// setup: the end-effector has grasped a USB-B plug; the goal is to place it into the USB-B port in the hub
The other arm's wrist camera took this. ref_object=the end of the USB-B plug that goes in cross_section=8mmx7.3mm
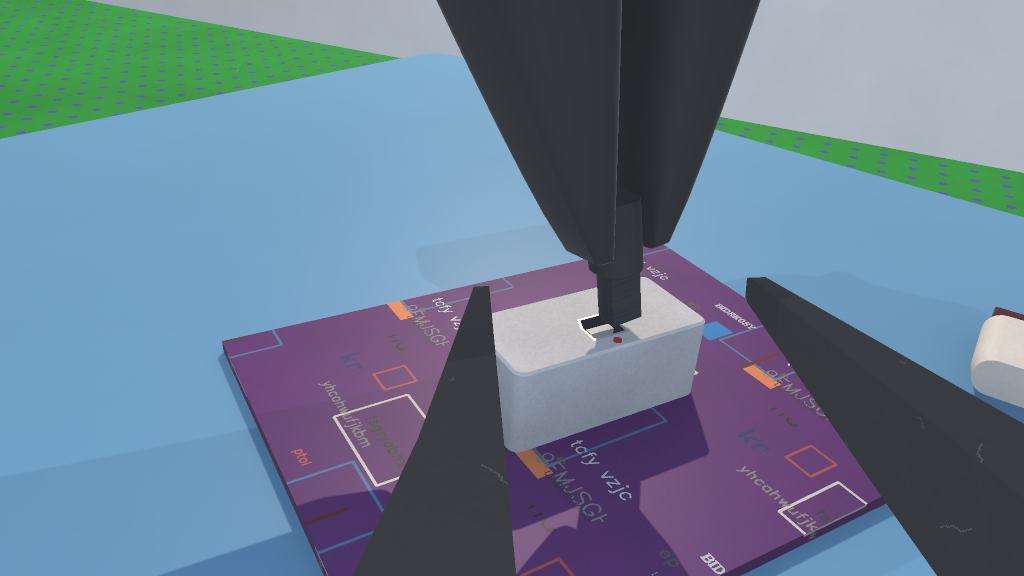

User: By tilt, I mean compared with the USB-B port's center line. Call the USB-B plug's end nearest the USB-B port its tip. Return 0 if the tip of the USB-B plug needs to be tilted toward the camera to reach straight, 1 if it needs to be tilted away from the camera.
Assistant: 1

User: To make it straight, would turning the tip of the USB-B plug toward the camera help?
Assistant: No
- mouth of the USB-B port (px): (600, 326)
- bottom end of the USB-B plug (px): (617, 317)
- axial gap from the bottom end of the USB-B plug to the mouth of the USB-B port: 2.6 mm
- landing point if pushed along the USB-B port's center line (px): (616, 326)
